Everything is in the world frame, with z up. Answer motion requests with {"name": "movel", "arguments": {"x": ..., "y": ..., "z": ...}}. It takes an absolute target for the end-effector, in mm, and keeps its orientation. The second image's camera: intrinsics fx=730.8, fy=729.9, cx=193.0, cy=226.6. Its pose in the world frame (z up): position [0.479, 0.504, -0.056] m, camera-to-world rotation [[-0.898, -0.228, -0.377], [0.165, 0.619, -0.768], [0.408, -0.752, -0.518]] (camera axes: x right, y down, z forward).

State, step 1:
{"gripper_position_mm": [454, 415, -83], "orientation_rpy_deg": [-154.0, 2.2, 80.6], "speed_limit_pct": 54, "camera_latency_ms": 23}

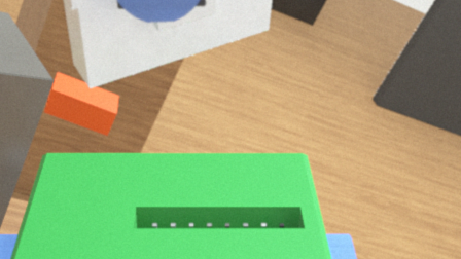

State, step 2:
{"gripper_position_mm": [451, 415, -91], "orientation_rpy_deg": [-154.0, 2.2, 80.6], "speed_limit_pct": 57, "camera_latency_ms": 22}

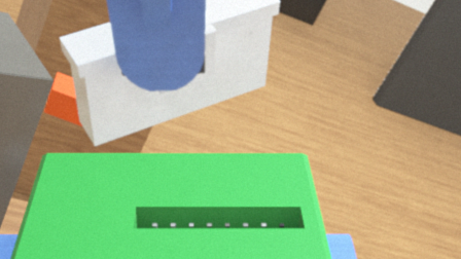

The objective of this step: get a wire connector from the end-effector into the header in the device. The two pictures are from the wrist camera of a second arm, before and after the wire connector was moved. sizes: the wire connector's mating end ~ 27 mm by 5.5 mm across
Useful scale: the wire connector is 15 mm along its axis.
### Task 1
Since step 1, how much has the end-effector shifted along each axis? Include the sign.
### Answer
[-3, 0, -8]

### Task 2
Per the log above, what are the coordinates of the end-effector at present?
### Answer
[451, 415, -91]
